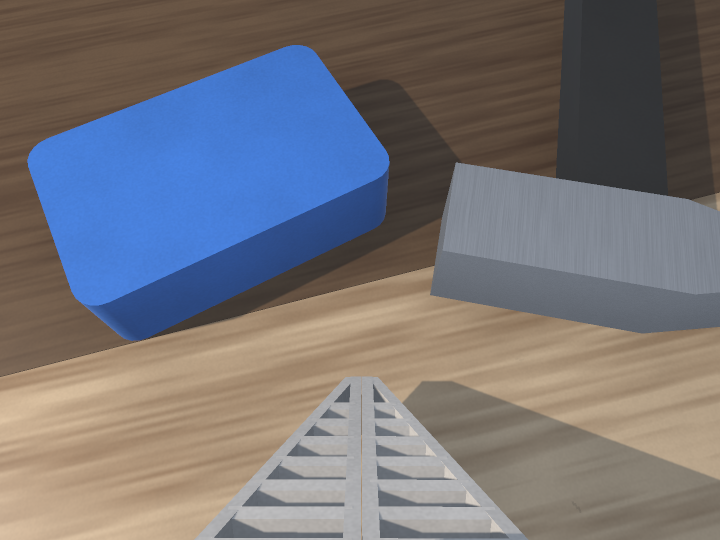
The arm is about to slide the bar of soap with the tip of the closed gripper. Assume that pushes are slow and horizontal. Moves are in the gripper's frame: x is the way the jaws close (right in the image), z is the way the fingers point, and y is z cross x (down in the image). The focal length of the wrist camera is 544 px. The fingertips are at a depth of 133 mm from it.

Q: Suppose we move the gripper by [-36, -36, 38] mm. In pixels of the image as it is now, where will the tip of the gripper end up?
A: [235, 219]

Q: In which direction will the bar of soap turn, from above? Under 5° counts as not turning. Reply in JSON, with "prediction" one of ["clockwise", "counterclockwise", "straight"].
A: {"prediction": "straight"}
